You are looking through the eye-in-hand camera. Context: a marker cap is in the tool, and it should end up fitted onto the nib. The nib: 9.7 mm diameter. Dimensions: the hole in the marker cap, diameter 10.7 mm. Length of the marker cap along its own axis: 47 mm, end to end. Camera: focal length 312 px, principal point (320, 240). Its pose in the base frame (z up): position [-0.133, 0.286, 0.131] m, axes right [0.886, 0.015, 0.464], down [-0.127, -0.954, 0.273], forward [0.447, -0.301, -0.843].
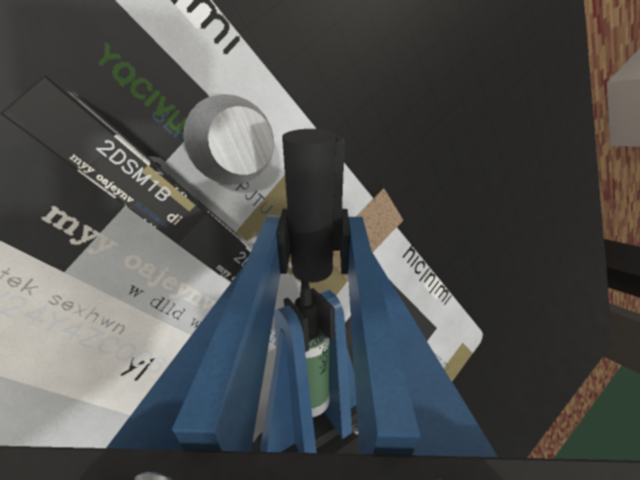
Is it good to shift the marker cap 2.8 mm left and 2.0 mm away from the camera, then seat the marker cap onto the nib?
Not yet. Swing the marker cap's back end 9 degrees away from the camera, pivoting on its leading end. Then make that move, and slide it straight on.
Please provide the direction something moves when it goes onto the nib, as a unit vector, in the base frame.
[0.09, -0.99, -0.11]
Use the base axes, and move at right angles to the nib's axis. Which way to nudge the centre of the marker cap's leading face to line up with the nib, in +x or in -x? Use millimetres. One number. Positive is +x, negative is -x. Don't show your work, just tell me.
-1.7
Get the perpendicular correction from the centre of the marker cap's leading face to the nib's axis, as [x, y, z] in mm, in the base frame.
[-1.7, 0.2, -3.0]
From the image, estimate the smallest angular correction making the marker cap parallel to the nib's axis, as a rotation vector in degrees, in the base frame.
[-8, 0, -4]
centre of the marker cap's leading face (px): (312, 269)
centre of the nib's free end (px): (304, 280)
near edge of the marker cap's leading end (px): (313, 283)
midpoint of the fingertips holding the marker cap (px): (315, 227)
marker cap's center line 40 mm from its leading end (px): (309, 160)
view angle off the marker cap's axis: 50 degrees
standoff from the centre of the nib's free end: 5.8 mm
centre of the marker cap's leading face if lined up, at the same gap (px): (304, 266)
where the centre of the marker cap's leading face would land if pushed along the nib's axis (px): (312, 283)
